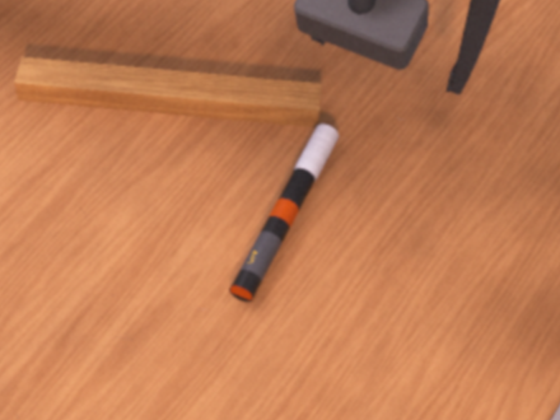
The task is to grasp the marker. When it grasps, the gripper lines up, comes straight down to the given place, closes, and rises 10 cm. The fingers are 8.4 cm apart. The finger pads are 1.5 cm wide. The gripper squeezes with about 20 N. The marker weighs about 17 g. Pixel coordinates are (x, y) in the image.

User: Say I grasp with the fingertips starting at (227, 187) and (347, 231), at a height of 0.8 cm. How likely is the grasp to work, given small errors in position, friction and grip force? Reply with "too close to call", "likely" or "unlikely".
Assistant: likely
